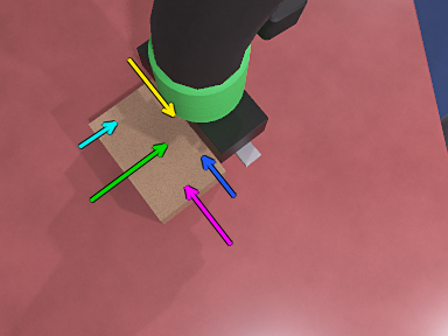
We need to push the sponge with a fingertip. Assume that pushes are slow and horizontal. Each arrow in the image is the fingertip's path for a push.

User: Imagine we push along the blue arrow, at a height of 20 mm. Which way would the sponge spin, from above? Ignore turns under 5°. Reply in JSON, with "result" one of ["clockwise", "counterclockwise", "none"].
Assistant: {"result": "counterclockwise"}
